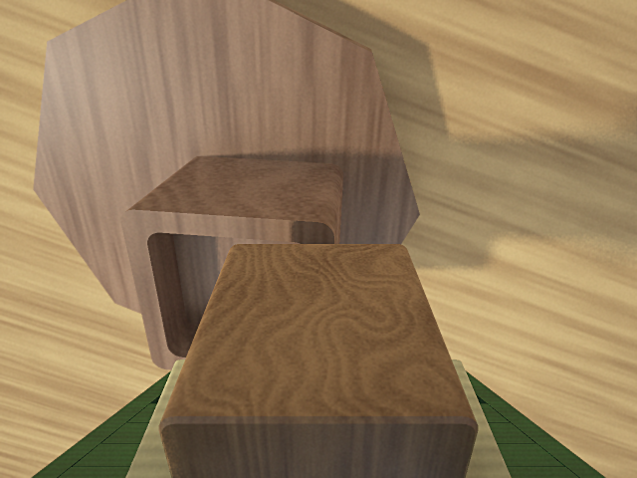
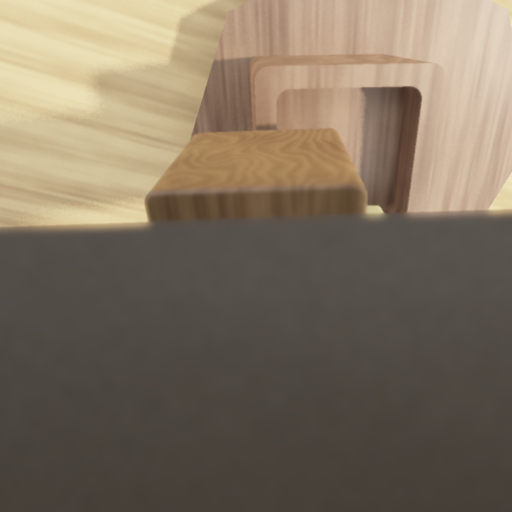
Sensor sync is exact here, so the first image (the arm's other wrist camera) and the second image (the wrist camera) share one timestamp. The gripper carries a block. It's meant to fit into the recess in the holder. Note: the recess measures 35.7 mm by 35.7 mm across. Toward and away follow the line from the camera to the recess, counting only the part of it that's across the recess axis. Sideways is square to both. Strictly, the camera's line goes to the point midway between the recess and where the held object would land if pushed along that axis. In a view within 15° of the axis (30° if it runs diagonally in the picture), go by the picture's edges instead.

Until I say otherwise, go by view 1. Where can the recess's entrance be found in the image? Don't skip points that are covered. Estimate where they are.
x=232, y=305
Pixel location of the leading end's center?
x=318, y=315
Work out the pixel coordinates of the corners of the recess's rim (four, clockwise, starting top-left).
x=144, y=231, x=310, y=243, x=307, y=369, x=169, y=356
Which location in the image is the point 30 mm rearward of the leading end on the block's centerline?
x=318, y=452
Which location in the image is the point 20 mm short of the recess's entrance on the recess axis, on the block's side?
x=201, y=370
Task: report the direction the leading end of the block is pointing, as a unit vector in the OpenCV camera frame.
[0.00, -0.46, 0.89]
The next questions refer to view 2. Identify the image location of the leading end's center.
x=269, y=200
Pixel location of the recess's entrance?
x=346, y=161
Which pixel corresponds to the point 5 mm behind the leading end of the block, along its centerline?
x=268, y=207
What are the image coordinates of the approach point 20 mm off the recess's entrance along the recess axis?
x=368, y=187
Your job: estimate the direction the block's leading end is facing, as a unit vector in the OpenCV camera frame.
[-0.01, -0.48, 0.88]
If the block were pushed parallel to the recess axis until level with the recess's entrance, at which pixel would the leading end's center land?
x=266, y=188
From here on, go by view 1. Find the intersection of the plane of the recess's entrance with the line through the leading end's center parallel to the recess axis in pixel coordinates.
x=322, y=290
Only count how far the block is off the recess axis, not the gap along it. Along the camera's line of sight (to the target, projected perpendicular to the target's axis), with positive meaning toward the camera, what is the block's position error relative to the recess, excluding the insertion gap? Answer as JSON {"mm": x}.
{"mm": 11.6}
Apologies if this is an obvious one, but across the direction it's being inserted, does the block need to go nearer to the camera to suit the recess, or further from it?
further
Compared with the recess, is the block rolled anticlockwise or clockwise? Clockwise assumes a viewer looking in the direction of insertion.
anticlockwise
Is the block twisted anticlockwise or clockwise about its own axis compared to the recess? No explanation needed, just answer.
anticlockwise
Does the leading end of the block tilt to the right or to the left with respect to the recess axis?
left
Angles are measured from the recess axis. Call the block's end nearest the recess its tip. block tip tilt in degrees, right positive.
-5
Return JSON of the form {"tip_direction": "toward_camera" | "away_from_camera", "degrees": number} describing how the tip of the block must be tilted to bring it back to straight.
{"tip_direction": "toward_camera", "degrees": 2}
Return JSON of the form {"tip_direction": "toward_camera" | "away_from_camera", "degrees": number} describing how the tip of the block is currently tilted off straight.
{"tip_direction": "away_from_camera", "degrees": 2}
